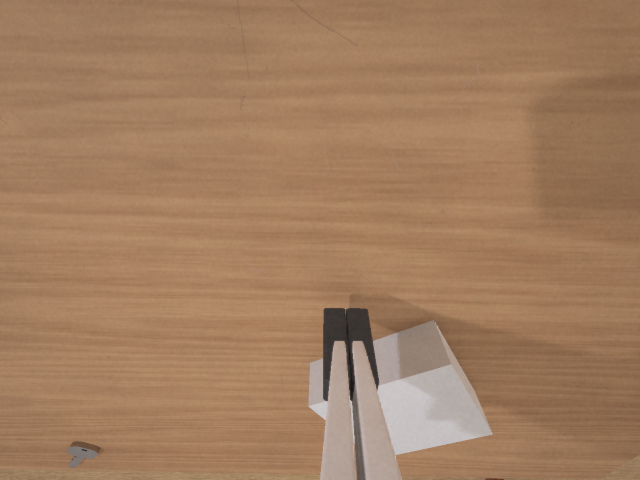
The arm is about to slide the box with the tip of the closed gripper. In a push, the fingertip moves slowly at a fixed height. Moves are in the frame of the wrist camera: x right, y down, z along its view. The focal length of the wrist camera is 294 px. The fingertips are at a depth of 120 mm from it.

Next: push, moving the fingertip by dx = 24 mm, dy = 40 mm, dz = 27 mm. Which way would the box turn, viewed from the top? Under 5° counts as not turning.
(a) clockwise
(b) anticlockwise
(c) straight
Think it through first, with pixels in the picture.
The push goes from (344, 318) to (387, 383).
In the picture, it goes mostly down.
The center of mass is at (400, 398). Projected to the push's height, it's at (401, 403).
The push's line passes through the center of mass.
Pushing down, through the center of mass, slides it with almost no turn.
Answer: c

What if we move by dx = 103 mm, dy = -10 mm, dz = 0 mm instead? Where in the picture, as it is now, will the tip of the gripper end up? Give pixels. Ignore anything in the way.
(598, 292)
